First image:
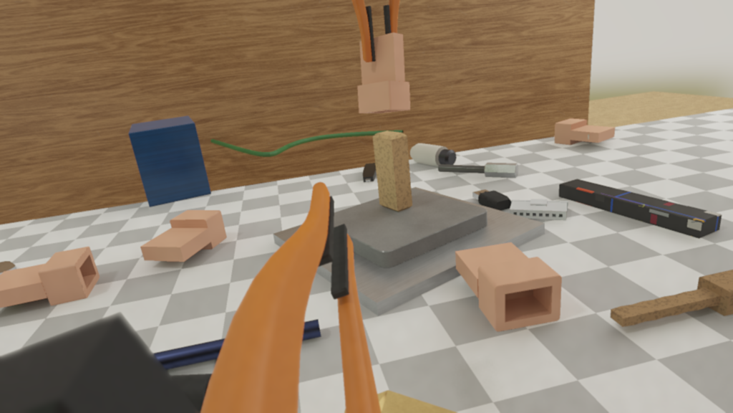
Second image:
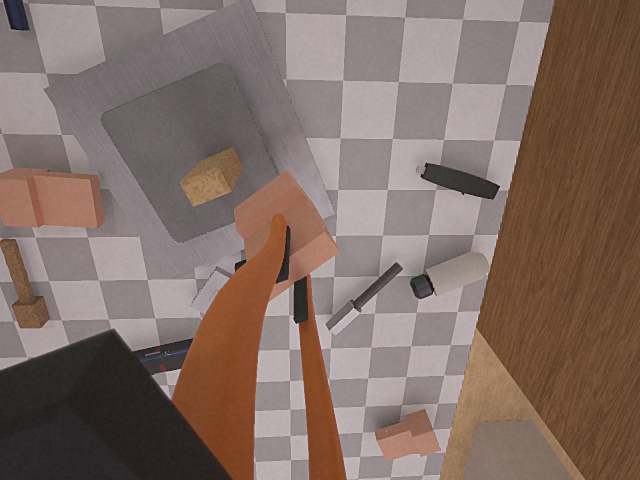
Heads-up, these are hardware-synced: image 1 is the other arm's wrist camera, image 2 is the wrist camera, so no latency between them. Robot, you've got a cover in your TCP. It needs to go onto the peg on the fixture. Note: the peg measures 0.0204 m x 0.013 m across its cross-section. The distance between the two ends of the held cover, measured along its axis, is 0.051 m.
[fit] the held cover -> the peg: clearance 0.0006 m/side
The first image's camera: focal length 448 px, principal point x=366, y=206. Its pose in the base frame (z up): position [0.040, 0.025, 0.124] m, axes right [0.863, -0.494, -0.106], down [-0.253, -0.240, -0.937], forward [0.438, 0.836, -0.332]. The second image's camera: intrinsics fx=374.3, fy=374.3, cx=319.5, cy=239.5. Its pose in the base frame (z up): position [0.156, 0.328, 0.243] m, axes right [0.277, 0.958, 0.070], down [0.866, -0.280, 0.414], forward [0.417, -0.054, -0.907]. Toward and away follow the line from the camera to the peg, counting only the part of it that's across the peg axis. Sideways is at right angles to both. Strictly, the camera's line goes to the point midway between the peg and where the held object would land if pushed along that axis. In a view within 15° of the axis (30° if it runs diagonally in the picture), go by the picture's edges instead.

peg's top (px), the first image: x=389, y=133
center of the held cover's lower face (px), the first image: x=384, y=111
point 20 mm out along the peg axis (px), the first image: x=386, y=102
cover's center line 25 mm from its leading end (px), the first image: x=382, y=75
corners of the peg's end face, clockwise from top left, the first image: x=376, y=133, x=387, y=130, x=402, y=133, x=391, y=135
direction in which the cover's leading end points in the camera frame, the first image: [0.06, 0.99, 0.15]
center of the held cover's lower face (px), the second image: x=275, y=207
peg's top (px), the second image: x=204, y=188
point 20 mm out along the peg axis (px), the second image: x=194, y=202
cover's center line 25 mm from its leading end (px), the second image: x=283, y=233
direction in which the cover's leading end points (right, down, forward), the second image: [-0.24, -0.48, 0.84]
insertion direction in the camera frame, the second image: [-0.07, -0.41, 0.91]
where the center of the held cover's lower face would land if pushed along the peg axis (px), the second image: x=275, y=201
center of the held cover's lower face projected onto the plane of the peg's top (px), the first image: x=385, y=125

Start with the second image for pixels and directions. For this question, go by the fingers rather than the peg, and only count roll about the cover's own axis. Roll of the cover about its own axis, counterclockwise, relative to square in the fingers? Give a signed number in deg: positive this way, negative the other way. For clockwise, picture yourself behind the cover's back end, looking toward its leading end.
14

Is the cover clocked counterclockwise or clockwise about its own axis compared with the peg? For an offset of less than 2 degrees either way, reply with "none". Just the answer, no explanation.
counterclockwise

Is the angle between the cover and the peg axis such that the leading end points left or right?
left

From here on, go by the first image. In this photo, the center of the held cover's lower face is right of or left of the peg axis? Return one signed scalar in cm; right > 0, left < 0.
-0.19

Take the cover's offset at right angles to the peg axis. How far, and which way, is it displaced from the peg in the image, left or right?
1.9 mm left
